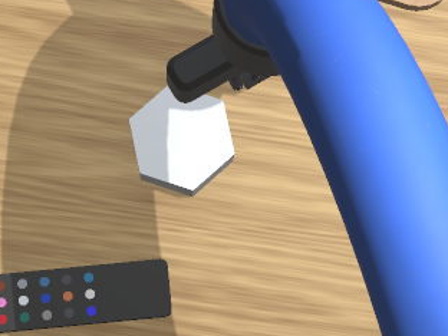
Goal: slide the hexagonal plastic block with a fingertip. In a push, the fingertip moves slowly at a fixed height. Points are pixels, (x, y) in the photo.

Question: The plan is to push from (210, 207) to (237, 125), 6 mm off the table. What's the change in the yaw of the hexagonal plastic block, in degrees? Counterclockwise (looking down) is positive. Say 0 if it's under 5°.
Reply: 47
